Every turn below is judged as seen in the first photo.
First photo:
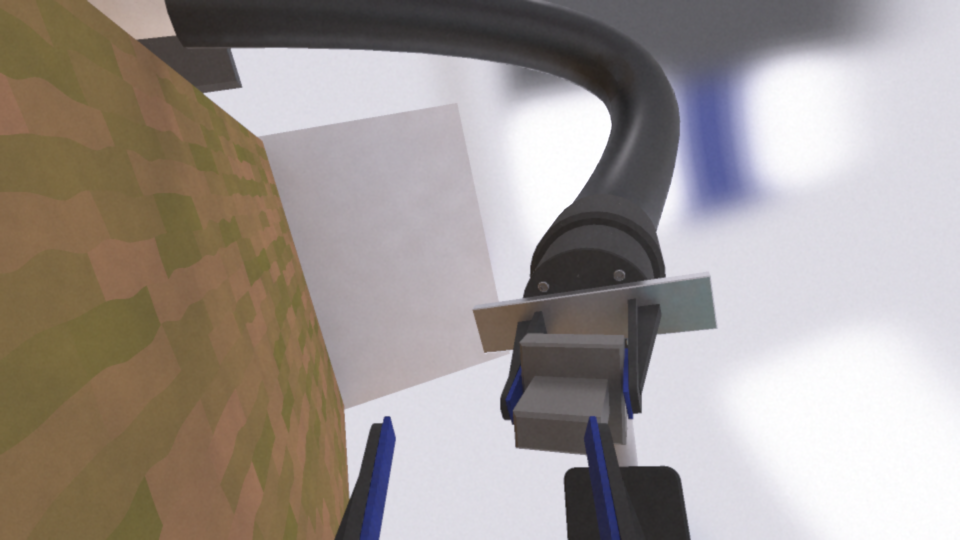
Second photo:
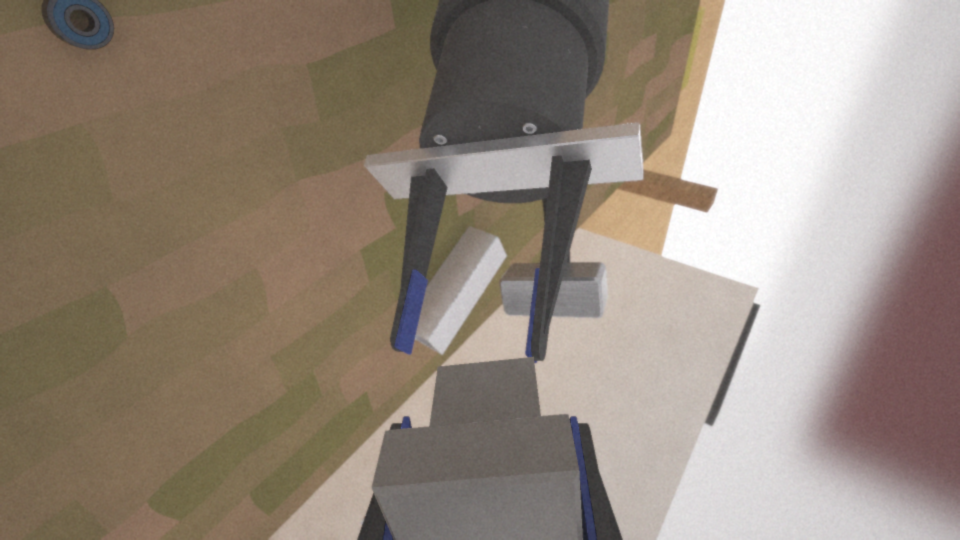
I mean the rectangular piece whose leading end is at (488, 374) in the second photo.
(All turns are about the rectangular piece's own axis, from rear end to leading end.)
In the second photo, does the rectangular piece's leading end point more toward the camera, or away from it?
Away
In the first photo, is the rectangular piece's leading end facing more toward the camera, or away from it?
Toward
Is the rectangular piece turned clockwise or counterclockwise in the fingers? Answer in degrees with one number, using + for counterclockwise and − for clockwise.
-7.6
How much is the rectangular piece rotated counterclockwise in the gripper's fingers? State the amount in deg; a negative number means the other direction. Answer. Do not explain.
-7.6
